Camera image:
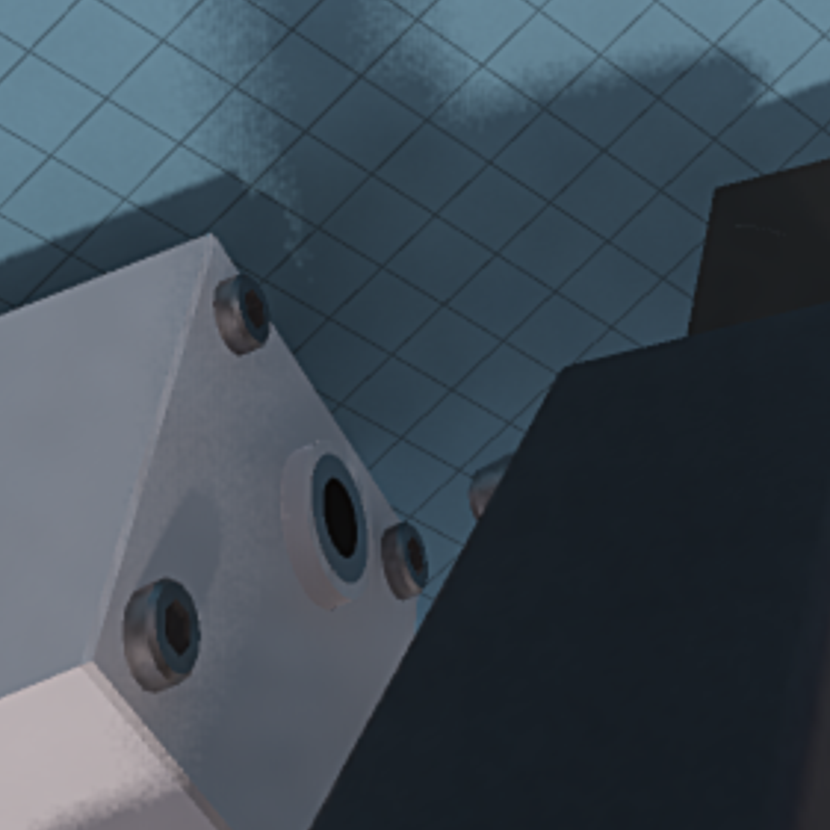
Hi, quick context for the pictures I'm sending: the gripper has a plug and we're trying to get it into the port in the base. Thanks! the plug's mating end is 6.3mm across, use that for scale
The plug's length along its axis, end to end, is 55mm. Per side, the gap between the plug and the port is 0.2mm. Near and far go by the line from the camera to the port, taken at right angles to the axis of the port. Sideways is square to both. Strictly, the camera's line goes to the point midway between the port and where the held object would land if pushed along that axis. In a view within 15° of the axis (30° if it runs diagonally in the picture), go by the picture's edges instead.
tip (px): (480, 507)
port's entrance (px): (339, 517)
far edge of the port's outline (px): (354, 512)
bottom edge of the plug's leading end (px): (488, 530)
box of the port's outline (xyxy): [322, 477, 357, 558]
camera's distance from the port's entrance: 15.3 cm
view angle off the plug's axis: 68°
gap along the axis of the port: 9 mm
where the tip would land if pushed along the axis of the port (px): (393, 542)

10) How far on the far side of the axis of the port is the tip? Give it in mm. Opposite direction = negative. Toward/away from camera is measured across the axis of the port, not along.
11

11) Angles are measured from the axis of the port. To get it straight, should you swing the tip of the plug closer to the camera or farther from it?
closer

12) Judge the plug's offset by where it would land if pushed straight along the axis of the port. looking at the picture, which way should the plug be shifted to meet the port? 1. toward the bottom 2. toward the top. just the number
2

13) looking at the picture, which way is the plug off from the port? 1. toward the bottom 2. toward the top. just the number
1
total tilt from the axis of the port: 6°
